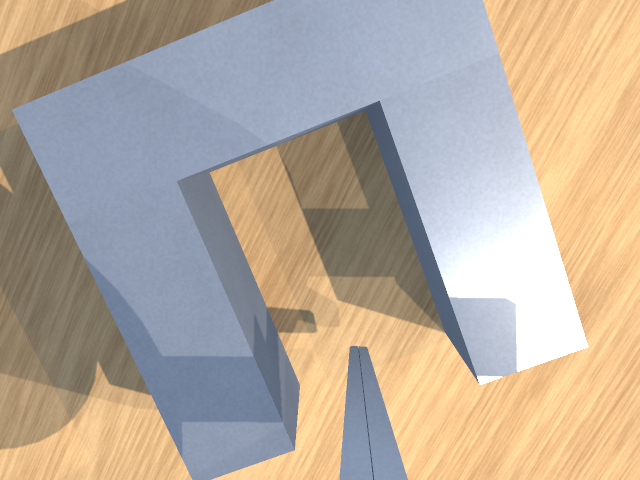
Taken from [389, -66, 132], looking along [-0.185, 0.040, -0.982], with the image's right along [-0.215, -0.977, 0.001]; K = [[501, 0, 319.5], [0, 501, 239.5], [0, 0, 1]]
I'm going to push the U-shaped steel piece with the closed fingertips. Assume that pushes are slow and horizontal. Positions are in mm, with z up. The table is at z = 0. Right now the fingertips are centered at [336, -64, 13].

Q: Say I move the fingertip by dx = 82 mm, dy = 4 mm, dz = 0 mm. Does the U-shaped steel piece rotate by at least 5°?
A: No
